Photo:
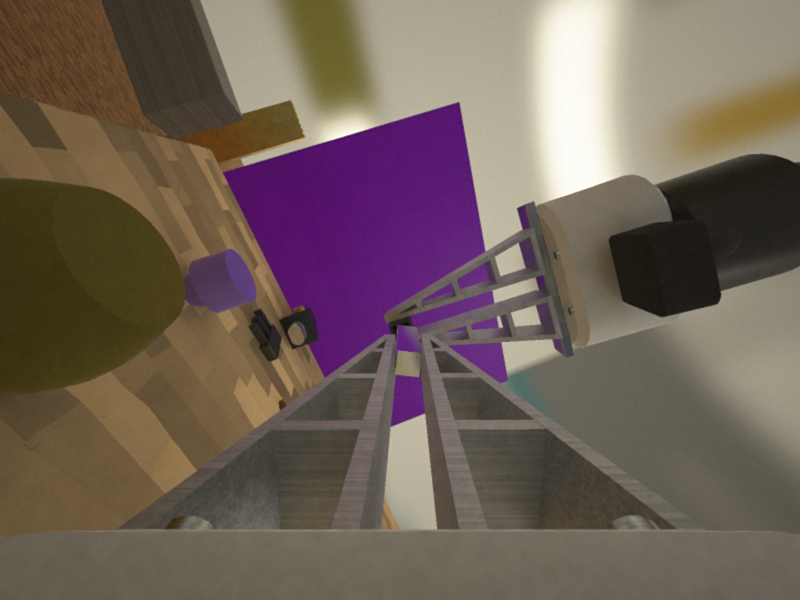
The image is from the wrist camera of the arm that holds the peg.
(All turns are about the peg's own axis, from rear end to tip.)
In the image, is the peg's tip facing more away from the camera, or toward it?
away
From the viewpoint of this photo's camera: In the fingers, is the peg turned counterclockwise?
no
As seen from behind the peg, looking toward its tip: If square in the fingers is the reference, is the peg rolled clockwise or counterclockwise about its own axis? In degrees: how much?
clockwise, 8°
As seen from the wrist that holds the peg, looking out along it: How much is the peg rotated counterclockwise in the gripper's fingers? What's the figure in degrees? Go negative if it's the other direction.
-8
